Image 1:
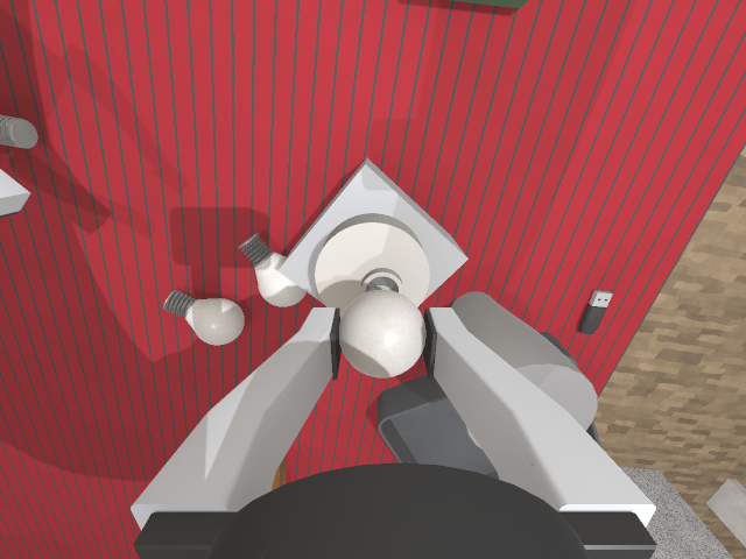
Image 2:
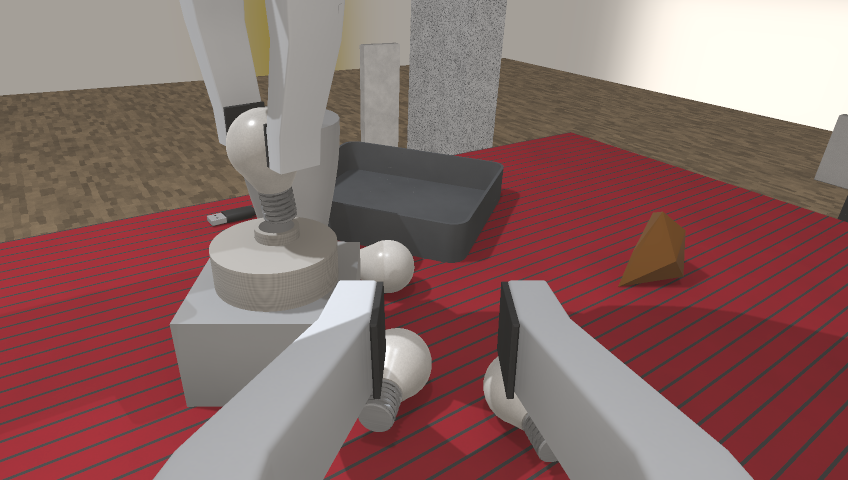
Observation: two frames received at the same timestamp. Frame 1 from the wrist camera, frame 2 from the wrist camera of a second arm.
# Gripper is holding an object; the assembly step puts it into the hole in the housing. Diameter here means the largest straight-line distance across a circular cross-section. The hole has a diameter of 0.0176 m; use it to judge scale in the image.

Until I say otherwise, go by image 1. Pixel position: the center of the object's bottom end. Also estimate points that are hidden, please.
[380, 299]
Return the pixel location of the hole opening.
[382, 291]
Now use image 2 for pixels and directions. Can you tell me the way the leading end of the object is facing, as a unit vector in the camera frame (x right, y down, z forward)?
[0.04, 0.85, 0.52]
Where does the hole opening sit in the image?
[276, 225]
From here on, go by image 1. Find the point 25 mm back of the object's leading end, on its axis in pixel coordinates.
[381, 319]
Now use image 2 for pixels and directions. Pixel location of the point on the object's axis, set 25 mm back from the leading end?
[271, 171]
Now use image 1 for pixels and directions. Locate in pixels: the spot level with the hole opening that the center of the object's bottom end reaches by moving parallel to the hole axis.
[379, 295]
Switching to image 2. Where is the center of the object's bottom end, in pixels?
[280, 216]
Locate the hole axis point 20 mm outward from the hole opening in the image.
[273, 188]
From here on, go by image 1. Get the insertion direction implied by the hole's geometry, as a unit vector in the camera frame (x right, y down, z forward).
[0.00, -0.41, 0.91]
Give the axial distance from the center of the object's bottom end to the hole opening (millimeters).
4.9
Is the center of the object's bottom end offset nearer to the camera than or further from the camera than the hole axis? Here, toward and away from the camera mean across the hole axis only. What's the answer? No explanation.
further
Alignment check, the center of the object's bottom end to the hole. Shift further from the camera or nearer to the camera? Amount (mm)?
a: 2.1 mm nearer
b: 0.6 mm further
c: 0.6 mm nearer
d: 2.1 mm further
a
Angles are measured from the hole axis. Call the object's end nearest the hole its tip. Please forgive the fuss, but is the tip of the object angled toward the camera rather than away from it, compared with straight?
No
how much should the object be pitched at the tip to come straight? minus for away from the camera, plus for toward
+7°
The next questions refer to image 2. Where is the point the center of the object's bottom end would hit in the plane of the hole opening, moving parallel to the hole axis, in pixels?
[281, 225]
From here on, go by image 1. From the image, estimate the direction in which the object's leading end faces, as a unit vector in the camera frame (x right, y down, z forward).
[0.00, -0.30, 0.95]
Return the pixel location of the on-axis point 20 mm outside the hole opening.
[383, 310]
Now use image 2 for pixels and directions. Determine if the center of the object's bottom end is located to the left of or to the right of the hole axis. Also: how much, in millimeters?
2.5 mm right
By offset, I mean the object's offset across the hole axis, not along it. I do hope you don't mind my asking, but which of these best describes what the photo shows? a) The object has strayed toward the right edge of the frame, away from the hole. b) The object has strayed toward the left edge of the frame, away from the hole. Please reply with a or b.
a
